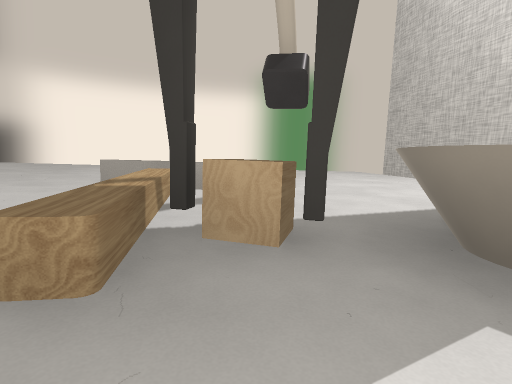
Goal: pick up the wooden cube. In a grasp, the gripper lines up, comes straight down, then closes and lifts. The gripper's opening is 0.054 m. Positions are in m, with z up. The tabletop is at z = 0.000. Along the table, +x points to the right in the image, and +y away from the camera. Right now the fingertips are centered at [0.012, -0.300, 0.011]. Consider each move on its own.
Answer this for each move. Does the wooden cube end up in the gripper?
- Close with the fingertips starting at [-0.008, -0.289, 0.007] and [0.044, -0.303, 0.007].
Yes
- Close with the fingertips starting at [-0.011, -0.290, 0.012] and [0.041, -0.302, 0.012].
Yes
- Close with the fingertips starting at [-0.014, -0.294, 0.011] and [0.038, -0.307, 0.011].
Yes
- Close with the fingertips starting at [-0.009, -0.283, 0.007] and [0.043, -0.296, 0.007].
Yes
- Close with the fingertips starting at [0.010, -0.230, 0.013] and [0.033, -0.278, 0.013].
No
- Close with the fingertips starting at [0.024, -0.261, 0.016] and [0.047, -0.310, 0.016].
No
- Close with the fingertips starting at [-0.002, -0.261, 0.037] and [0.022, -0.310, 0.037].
No
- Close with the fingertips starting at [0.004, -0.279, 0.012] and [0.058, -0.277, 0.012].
No
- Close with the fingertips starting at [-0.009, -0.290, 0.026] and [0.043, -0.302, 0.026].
Yes
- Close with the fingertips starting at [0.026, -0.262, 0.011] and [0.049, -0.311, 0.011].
No
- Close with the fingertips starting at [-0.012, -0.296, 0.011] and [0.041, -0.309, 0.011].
Yes
